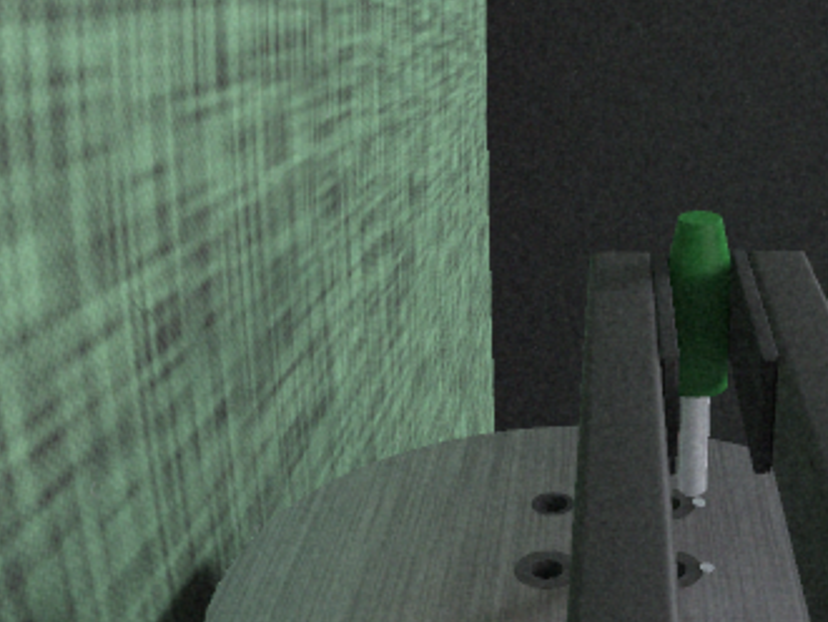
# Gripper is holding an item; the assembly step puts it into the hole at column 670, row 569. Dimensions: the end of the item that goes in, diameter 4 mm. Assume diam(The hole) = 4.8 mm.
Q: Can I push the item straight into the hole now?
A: Not yet. Move the item 2.8 mm to the left and 9.0 mm toward the viewer. Then slide it straight in.
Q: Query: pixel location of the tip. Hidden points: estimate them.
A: (692, 491)
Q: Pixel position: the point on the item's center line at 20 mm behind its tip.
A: (696, 370)
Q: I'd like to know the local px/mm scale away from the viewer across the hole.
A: 4.1
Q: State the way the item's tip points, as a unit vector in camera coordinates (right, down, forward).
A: [0.00, 0.98, 0.22]
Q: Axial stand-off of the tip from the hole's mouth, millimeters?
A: 8.0 mm
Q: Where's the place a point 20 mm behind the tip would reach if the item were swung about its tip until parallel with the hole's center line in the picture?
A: (696, 370)
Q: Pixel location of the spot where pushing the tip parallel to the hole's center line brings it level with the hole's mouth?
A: (690, 535)
